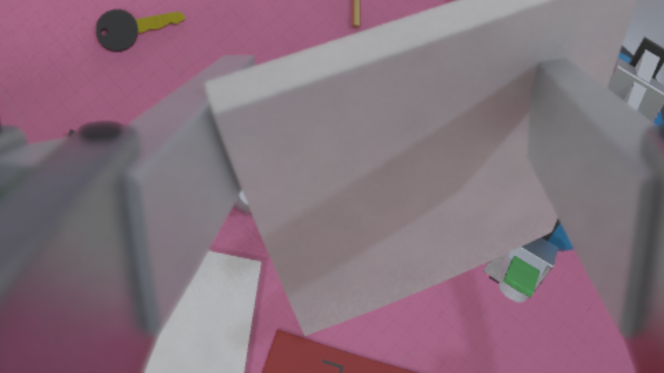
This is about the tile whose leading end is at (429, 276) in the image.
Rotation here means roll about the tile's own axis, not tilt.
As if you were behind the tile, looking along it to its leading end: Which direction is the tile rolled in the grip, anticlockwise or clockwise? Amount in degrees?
anticlockwise, 24°
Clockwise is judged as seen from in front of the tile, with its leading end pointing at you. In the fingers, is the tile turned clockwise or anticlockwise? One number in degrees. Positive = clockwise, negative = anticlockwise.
+24
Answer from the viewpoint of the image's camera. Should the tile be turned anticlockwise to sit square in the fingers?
no
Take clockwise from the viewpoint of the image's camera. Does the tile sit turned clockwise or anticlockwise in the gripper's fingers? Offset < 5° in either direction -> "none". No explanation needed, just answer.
anticlockwise
